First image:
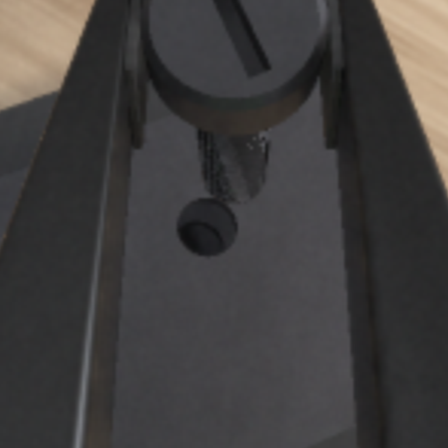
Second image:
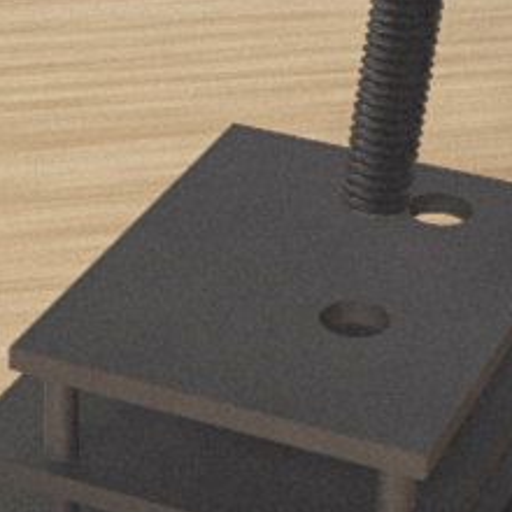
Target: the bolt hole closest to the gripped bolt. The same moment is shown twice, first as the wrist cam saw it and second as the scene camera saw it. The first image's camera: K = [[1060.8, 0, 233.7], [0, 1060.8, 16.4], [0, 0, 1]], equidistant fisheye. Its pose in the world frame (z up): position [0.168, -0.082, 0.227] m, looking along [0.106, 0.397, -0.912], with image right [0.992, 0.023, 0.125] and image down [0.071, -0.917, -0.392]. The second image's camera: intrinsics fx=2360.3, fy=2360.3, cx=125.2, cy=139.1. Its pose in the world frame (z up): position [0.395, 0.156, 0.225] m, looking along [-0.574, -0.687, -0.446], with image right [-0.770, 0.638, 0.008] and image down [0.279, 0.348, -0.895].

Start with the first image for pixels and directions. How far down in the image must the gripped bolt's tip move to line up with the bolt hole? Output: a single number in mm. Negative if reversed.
4.0
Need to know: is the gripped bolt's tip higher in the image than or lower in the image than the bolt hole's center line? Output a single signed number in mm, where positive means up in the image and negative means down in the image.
4.0
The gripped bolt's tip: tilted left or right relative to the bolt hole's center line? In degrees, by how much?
right, 7.2 deg
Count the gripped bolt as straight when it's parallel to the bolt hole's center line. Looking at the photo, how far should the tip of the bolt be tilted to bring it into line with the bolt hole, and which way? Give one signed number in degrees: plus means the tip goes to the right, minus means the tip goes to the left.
-7.2°
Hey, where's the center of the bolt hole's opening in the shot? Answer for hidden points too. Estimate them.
(207, 227)
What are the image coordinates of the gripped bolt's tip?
(234, 173)
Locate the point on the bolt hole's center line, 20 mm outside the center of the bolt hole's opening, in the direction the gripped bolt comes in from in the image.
(220, 199)
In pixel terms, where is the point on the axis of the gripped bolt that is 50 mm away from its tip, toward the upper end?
(234, 50)
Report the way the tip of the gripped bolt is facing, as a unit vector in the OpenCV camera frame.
[0.00, 0.40, 0.92]
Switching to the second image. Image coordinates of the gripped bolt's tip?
(374, 206)
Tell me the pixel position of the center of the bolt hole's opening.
(355, 319)
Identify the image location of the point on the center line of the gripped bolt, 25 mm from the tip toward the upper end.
(401, 35)
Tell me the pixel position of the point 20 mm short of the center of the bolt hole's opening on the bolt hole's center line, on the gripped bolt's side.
(362, 194)
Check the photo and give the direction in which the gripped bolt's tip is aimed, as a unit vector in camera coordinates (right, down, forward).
[-0.11, 0.92, 0.37]
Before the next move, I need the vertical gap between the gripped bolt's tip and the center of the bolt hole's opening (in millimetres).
20.4 mm
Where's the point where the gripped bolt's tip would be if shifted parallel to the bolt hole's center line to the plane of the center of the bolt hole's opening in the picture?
(366, 334)
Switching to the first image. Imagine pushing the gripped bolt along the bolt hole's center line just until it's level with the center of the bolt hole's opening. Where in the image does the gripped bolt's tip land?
(219, 204)
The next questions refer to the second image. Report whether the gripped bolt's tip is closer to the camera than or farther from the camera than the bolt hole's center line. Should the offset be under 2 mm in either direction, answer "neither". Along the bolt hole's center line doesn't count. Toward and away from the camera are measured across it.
closer
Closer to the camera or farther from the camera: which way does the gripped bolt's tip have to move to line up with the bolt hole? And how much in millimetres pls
farther, 4.2 mm
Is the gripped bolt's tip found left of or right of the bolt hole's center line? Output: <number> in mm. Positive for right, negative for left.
1.7
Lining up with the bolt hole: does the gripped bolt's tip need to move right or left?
left
